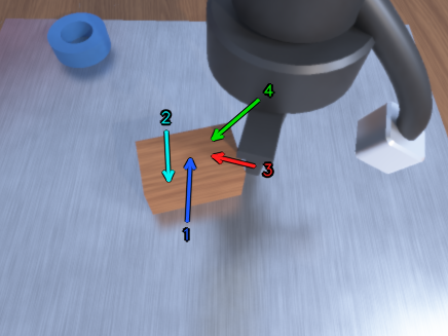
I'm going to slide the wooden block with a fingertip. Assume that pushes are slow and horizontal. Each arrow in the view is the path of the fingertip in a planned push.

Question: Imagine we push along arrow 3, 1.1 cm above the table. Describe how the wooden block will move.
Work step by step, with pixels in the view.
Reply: The push goes from (254, 166) to (213, 156).
In the view, it goes mostly left.
The center of mass is at (190, 169). Projected to the push's height, it's at (191, 174).
The push's line passes above the center of mass.
Pushing left, above the center of mass, turns it counterclockwise.
Answer: It slides, and turns counterclockwise by about 10° (seen from above).
